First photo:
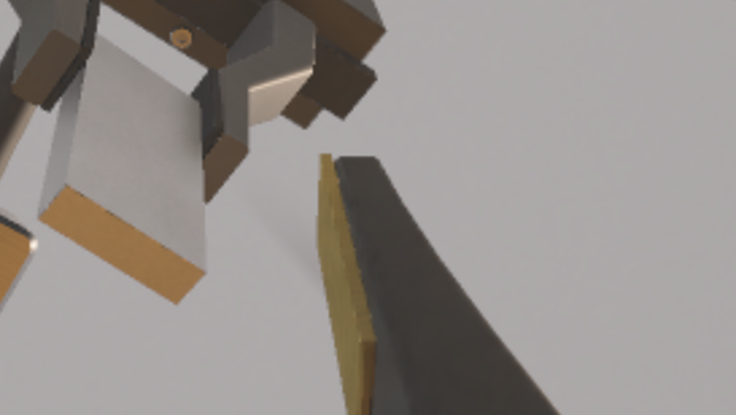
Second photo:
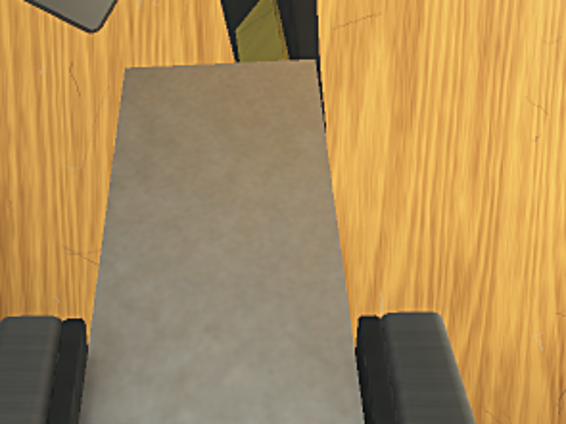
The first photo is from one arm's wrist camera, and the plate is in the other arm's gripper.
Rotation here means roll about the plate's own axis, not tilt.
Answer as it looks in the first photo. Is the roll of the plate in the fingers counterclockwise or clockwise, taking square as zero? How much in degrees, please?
Clockwise, 3°
